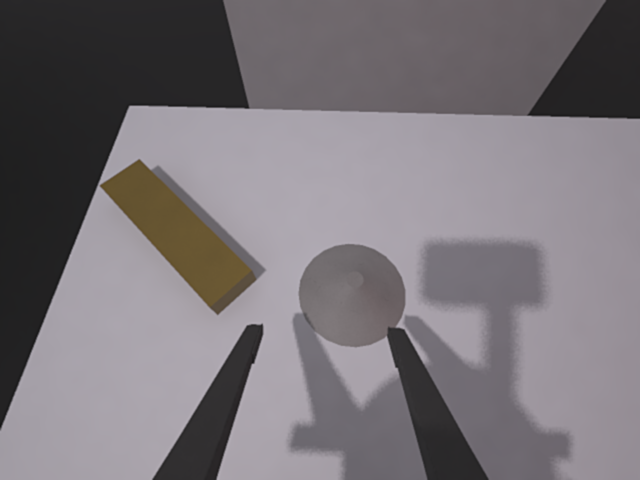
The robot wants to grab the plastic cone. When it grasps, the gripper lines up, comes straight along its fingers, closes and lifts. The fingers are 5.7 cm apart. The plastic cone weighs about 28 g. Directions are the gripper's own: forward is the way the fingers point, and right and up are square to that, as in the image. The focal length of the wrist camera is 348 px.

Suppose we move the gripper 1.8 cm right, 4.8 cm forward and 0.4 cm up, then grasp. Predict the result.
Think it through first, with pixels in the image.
Open fingertips: (308, 278) and (405, 280)
Their height above the table: 1.6 cm
Way in: clear.
The fingers overlap it by 1.1 cm from their tips.
They meet a corner or a slope.
That's too steep for friction to hold.
Answer: It slips out of the fingers as they lift.
